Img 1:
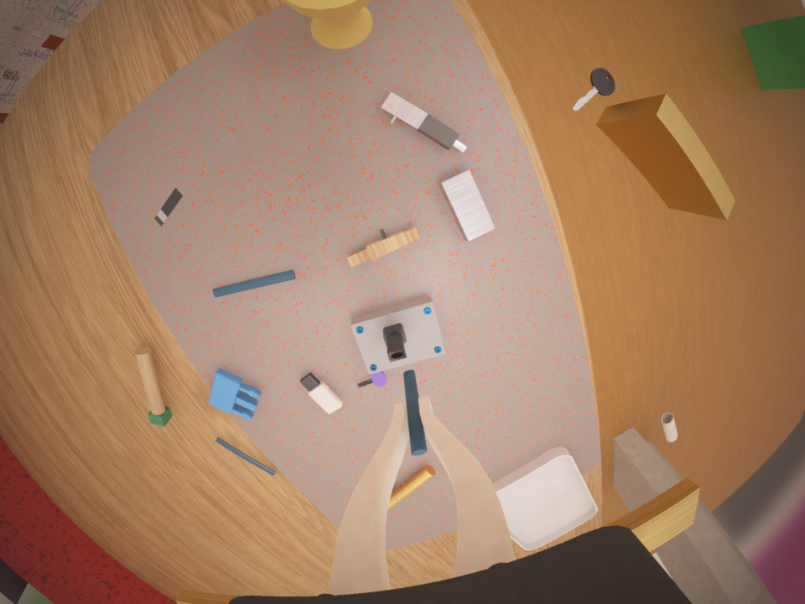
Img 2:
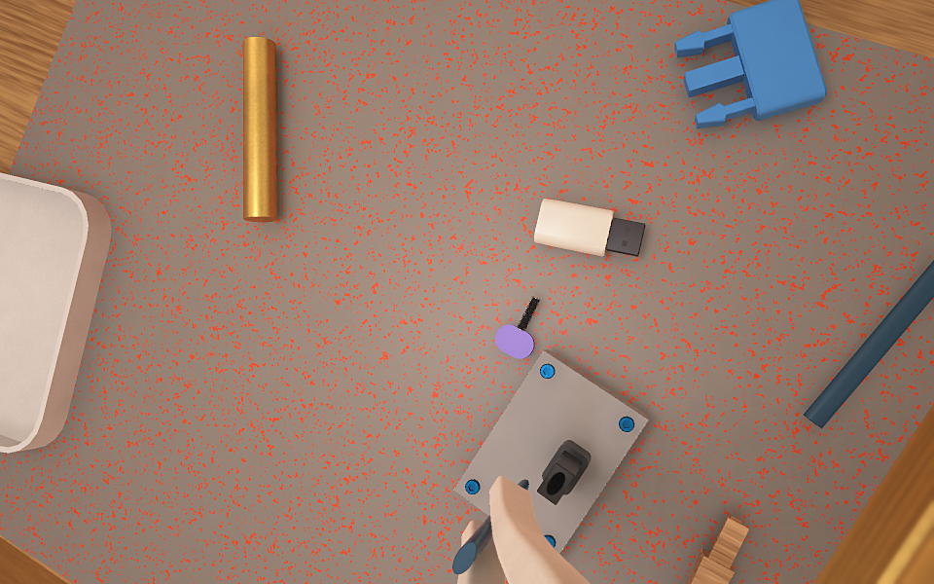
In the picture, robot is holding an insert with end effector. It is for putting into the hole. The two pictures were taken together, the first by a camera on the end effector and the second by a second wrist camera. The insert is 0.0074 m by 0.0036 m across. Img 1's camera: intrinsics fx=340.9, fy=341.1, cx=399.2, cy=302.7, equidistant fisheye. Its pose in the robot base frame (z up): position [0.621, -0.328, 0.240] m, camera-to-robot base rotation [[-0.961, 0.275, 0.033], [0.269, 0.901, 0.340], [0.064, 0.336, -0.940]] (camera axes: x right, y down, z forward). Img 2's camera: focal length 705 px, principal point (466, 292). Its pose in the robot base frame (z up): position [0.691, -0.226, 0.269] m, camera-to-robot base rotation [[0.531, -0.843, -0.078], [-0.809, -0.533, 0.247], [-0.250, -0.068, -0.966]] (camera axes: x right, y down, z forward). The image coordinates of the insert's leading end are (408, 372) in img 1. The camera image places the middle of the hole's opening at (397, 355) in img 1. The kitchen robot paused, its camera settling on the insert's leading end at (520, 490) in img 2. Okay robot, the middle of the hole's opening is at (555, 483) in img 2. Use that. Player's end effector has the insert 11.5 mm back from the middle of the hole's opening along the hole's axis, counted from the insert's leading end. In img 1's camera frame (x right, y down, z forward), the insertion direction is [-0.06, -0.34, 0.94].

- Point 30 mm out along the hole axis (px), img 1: (400, 381)
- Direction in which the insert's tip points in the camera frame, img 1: [-0.04, -0.33, 0.94]
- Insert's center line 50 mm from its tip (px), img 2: (485, 532)
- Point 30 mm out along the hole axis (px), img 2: (541, 506)
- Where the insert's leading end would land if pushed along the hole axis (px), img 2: (527, 482)
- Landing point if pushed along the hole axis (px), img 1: (407, 363)

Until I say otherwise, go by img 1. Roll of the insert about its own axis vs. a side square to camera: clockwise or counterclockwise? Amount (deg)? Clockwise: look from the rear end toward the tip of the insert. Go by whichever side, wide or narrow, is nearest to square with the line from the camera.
Counterclockwise, 9.8°

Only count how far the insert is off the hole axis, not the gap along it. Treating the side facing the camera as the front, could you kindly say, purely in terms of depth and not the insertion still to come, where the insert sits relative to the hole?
Behind it

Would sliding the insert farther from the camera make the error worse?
Yes

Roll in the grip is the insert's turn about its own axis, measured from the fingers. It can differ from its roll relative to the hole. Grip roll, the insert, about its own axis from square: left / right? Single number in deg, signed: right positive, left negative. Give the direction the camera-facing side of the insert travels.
0.0

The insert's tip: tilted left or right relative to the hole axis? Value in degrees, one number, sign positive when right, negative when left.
1.2
